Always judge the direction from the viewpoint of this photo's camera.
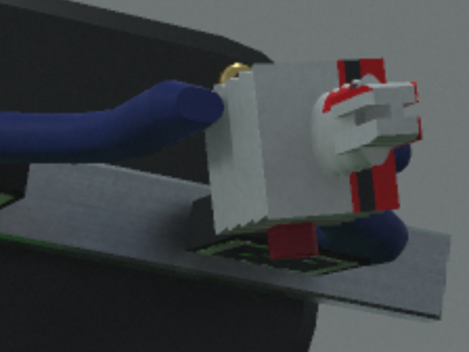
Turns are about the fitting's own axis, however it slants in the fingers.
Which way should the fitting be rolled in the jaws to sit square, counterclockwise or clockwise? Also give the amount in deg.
15.1 deg clockwise
